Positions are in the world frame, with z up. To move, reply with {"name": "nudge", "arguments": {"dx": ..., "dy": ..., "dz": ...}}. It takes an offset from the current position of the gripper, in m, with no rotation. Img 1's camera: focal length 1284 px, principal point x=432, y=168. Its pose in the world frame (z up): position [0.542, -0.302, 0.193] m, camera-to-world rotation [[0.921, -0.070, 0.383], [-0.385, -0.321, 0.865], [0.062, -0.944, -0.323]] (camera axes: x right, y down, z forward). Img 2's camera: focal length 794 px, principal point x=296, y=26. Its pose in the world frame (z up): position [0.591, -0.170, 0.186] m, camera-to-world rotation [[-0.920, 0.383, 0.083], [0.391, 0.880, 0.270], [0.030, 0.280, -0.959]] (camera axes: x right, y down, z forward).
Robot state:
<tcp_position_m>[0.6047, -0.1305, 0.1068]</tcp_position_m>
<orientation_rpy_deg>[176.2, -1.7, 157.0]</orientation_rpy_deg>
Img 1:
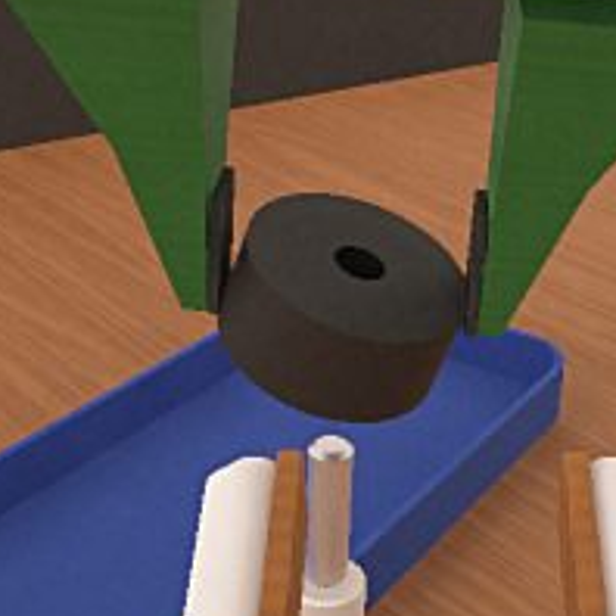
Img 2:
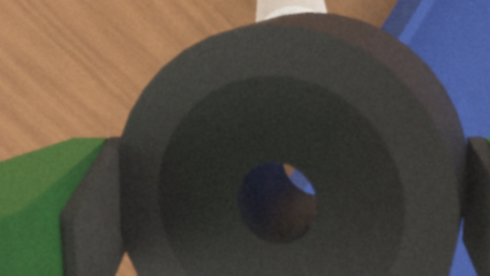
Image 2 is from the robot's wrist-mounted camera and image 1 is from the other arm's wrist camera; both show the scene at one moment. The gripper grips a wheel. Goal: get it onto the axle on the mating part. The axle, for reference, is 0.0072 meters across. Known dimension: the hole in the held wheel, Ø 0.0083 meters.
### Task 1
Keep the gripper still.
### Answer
{"name": "nudge", "arguments": {"dx": 0.0000, "dy": 0.0000, "dz": 0.0000}}

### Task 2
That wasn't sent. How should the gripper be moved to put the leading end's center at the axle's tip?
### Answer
{"name": "nudge", "arguments": {"dx": 0.0010, "dy": -0.0013, "dz": -0.0173}}

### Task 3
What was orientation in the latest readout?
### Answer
[176.2, -1.7, 157.0]
